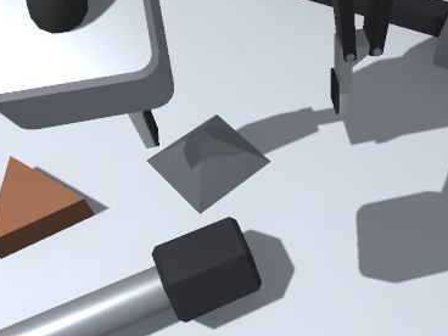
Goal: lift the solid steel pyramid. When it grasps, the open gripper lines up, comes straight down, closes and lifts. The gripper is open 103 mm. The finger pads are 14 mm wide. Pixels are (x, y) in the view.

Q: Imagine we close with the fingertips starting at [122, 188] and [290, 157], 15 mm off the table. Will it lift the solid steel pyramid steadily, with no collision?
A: No.
